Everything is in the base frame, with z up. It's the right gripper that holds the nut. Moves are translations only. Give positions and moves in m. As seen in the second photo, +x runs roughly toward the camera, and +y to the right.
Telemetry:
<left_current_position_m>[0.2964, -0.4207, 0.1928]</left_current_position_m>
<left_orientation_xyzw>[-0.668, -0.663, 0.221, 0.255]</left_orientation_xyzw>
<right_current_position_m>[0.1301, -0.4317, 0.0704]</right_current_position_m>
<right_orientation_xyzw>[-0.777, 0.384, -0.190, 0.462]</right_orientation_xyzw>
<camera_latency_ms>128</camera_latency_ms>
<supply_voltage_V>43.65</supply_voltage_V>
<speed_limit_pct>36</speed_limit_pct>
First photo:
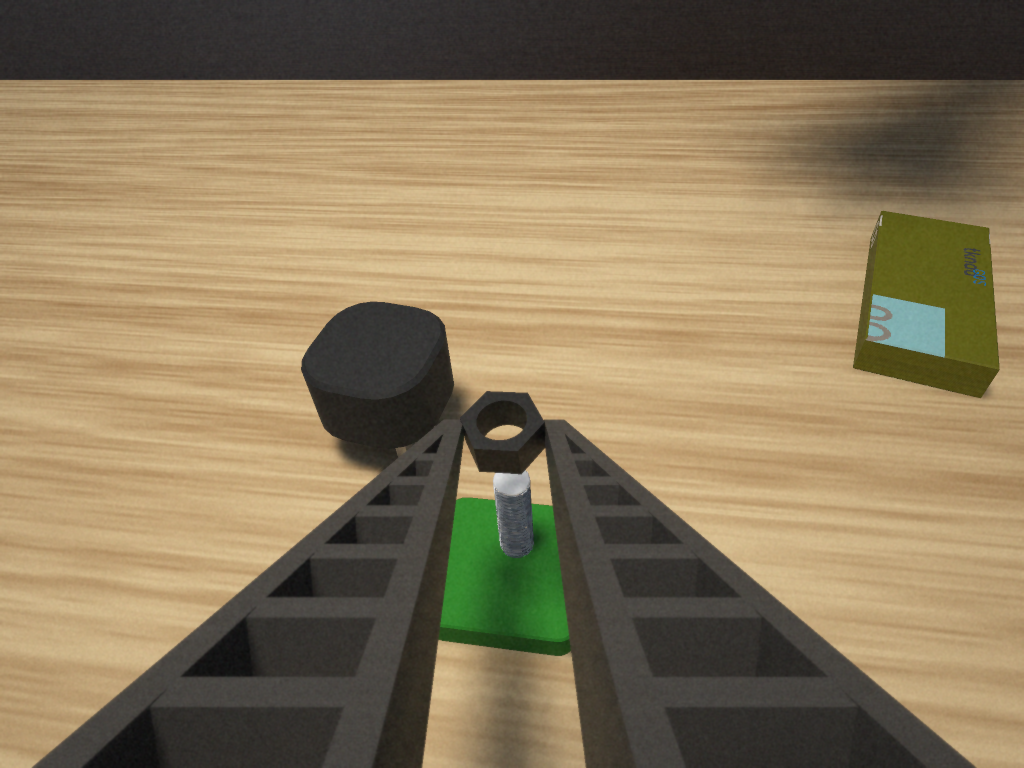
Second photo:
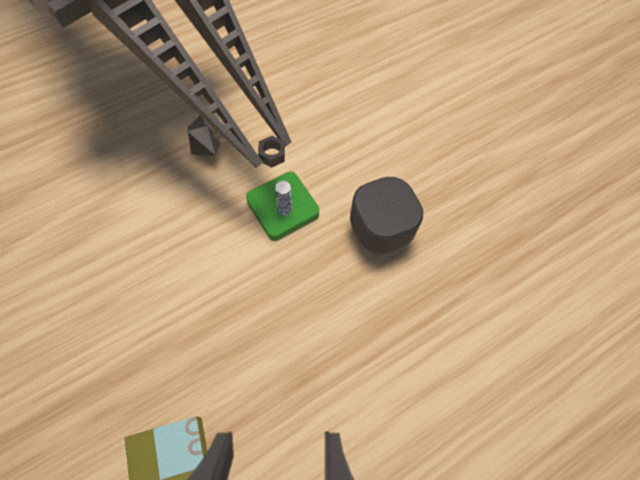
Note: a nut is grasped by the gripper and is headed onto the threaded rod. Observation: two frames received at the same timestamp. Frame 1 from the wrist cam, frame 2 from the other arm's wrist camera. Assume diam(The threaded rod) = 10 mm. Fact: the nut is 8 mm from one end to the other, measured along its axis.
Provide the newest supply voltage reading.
43.65 V
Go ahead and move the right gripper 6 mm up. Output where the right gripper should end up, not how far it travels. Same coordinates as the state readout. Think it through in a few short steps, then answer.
Now at [0.1301, -0.4317, 0.0704]
Move by [0.0000, 0.0000, 0.0060]
x: 0.1301 + 0.0000 = 0.1301
y: -0.4317 + 0.0000 = -0.4317
z: 0.0704 + 0.0060 = 0.0764
Answer: [0.1301, -0.4317, 0.0764]
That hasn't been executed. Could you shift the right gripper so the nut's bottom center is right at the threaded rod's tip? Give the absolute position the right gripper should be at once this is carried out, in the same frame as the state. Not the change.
[0.1369, -0.4261, 0.0450]
